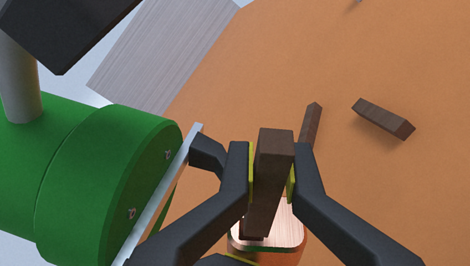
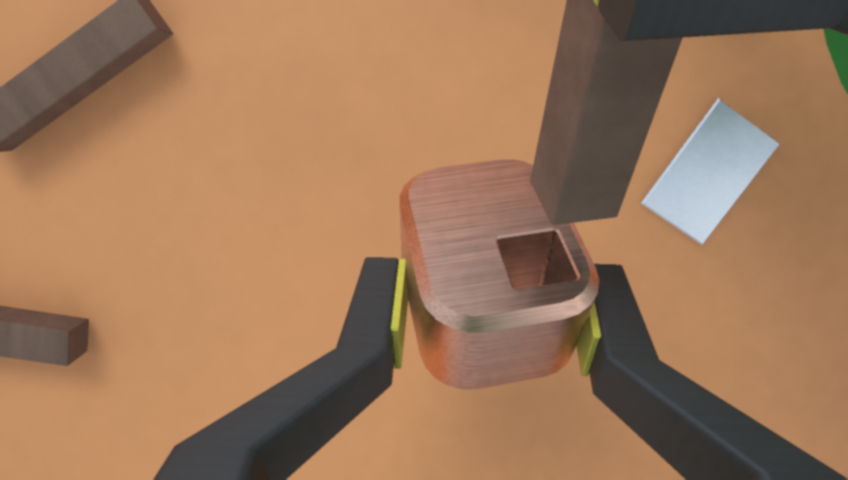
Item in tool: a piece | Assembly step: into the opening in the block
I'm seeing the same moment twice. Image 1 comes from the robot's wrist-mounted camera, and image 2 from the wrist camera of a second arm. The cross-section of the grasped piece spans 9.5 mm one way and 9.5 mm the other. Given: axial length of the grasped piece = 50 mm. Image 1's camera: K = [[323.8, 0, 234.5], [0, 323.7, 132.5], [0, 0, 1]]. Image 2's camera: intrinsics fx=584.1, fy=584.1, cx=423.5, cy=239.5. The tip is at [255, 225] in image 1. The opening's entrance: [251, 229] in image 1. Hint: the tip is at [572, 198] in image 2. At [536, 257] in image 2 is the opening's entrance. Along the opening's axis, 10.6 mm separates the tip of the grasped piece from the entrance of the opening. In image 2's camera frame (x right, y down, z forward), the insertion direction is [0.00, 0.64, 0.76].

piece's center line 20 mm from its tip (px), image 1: [262, 198]
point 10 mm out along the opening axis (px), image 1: [252, 216]
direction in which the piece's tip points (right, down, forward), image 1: [-0.07, 0.67, 0.74]
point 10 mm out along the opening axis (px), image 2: [547, 212]
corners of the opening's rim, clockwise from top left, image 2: [496, 237], [556, 228], [579, 278], [514, 288]
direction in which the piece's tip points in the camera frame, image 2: [-0.02, 0.69, 0.72]
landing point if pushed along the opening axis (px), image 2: [558, 247]
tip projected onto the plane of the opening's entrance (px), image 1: [254, 238]
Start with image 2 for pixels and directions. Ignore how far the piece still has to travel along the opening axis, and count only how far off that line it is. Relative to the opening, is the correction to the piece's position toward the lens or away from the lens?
Toward the lens
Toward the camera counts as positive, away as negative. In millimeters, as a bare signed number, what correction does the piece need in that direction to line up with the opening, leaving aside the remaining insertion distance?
3
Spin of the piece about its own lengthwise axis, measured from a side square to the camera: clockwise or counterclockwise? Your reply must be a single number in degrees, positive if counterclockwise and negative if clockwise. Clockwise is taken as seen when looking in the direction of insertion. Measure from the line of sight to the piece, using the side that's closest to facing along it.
31.2
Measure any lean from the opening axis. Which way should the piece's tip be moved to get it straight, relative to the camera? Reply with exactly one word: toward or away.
away
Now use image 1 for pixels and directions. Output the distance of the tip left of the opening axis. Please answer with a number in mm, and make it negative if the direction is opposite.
-2
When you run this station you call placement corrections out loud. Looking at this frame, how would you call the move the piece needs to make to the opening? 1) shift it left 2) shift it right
1
